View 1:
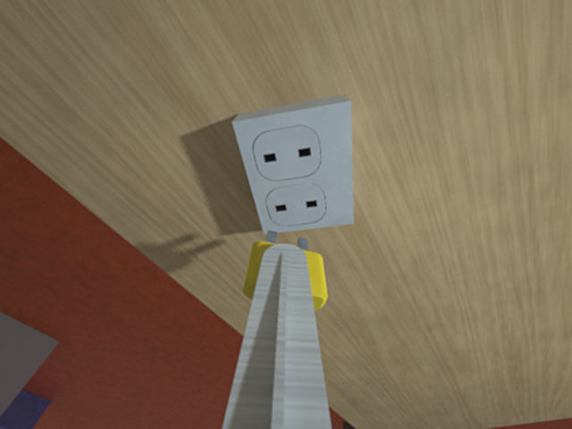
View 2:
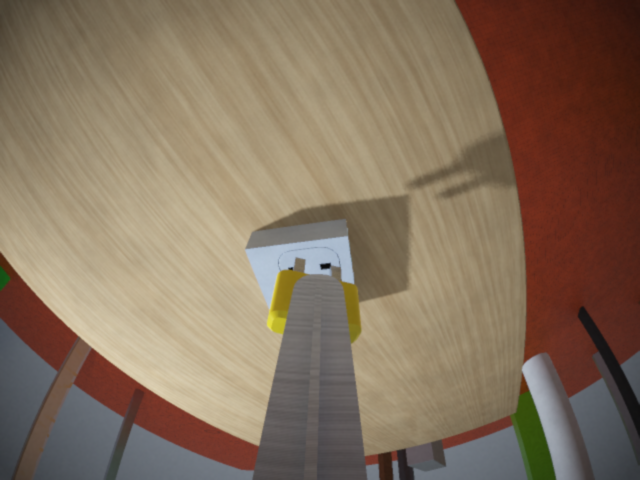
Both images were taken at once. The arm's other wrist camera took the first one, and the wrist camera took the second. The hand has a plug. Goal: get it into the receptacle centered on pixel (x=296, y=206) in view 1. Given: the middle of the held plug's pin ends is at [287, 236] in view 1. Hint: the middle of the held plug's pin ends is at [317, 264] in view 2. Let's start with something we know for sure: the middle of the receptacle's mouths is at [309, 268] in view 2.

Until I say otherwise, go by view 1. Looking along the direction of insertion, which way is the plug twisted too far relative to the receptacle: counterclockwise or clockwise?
clockwise
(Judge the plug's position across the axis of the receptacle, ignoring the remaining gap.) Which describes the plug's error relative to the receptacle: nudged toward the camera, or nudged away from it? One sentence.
It's nudged away from the camera.
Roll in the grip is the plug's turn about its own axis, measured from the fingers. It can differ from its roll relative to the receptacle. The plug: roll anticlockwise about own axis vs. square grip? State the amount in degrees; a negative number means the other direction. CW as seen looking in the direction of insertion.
-13
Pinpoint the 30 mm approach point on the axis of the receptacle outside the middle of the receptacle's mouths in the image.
[296, 232]
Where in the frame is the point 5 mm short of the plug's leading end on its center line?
[287, 240]
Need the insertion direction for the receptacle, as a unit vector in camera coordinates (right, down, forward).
[0.03, -0.56, 0.83]
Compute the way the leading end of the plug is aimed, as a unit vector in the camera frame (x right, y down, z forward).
[0.03, -0.56, 0.83]
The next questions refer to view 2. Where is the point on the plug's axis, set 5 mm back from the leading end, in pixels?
[317, 269]
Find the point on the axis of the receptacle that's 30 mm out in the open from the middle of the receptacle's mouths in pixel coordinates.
[307, 300]
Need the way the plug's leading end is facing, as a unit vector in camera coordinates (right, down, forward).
[0.03, -0.56, 0.83]
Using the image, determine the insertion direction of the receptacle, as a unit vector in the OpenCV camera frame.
[0.03, -0.56, 0.83]
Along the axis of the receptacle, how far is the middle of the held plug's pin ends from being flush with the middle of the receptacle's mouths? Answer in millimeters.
14.8 mm
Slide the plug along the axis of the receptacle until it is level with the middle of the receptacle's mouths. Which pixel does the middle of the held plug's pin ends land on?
[318, 249]
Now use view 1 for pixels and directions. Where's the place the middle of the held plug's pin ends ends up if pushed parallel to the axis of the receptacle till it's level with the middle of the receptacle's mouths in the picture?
[287, 223]
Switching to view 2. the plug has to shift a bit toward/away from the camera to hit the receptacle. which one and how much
away, 16.0 mm
